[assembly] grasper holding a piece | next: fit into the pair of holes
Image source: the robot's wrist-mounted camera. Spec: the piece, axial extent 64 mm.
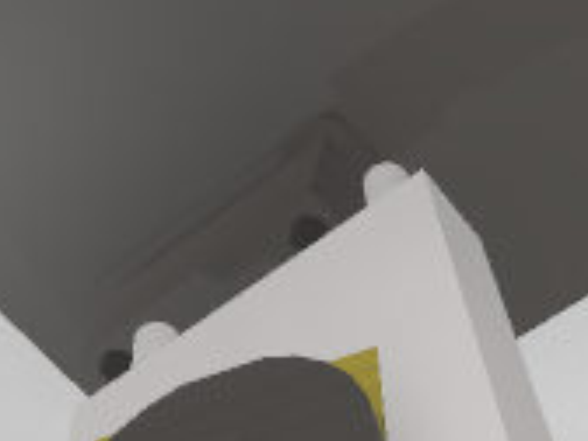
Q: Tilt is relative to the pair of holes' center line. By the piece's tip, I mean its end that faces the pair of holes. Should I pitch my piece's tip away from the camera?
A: No.

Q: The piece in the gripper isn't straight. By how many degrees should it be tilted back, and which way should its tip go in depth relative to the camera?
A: 7°, tip toward the camera

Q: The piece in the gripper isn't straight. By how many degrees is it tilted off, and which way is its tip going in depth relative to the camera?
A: 7°, tip away from the camera

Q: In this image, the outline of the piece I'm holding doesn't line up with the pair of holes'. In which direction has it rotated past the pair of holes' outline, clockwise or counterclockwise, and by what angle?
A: Clockwise, 6°.

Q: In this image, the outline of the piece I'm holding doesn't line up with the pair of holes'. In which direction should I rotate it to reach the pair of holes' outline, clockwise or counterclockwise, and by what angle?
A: Counterclockwise, 6°.

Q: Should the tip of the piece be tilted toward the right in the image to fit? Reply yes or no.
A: yes

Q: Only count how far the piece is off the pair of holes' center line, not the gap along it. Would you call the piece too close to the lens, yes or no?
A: Yes

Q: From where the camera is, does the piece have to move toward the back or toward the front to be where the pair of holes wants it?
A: back

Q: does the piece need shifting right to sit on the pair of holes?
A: no

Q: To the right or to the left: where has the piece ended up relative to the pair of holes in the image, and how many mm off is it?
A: To the right, 3.9 mm

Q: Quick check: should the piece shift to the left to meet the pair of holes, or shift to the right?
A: It should shift to the left.
